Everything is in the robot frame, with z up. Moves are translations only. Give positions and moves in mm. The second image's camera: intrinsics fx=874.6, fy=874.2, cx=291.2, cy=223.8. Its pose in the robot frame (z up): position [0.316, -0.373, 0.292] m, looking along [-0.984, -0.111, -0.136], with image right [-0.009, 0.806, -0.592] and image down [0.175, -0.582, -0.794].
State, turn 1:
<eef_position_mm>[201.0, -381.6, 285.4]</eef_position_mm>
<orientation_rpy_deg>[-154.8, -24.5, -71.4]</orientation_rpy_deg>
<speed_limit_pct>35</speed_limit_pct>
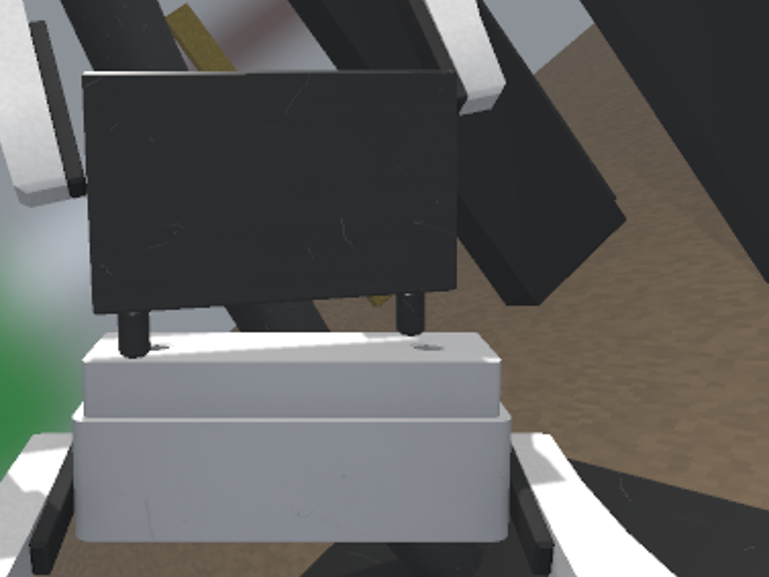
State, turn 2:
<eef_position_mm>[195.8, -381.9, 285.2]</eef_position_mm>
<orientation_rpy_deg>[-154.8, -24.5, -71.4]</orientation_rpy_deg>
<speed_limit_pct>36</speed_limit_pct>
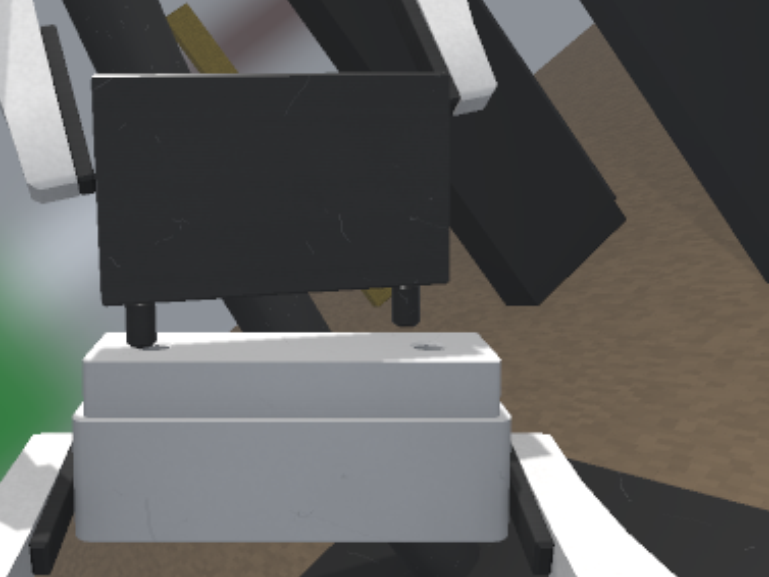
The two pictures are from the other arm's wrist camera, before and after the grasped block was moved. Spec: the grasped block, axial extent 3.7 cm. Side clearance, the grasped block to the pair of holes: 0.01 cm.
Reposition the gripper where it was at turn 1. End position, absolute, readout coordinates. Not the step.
[201.0, -381.6, 285.4]

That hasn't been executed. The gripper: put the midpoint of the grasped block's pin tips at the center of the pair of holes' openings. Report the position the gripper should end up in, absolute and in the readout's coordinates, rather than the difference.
[197.9, -380.9, 283.4]

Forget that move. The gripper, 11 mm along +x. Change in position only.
[11.0, 0.0, 0.0]
